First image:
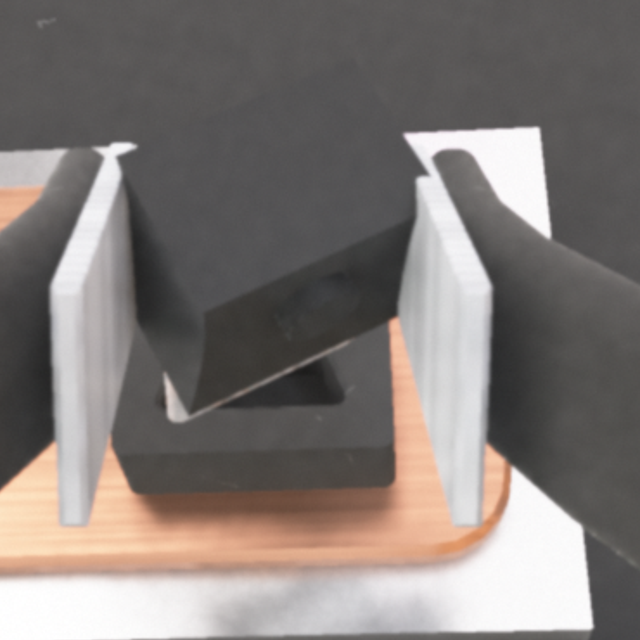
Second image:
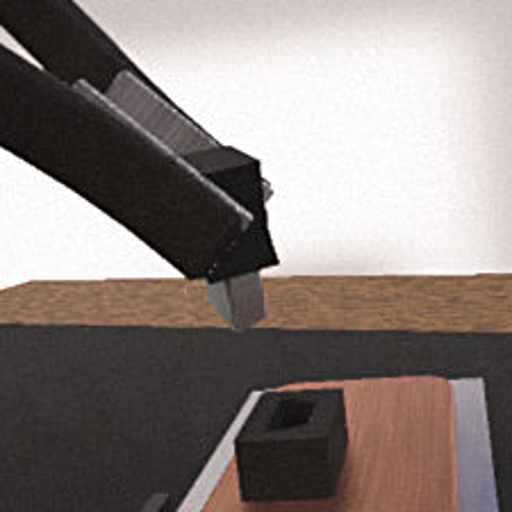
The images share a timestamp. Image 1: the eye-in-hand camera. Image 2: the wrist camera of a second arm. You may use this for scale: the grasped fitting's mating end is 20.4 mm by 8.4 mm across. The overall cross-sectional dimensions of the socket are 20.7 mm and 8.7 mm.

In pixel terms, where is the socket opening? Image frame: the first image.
(252, 369)
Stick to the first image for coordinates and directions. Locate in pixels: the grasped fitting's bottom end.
(247, 347)
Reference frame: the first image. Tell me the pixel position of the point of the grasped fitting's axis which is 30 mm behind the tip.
(277, 199)
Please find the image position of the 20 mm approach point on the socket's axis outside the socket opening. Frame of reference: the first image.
(234, 288)
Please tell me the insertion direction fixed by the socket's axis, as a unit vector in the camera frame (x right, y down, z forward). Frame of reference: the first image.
[0.08, 0.51, 0.86]
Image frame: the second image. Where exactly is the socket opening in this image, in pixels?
(291, 412)
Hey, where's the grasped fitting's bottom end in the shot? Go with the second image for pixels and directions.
(240, 312)
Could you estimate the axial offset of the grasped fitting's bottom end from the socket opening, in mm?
23.2 mm
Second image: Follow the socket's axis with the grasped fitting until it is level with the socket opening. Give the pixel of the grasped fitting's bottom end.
(253, 417)
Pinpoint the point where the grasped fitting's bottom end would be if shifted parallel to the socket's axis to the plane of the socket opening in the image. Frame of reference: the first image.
(266, 437)
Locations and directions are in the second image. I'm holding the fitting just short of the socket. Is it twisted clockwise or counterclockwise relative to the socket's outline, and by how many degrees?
Counterclockwise, 28.6 degrees.
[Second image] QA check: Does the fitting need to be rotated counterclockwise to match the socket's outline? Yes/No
No
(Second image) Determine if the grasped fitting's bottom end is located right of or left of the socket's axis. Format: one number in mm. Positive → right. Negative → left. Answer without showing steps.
-8.3
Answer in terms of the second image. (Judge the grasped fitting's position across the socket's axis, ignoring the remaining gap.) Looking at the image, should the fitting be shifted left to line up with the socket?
No
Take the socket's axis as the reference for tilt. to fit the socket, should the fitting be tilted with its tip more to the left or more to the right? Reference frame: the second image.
left
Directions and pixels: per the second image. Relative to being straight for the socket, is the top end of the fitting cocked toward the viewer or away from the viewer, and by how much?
Toward the viewer, 9.2°
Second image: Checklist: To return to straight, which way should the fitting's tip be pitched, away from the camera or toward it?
The tip should be pitched 9.2° toward the camera.
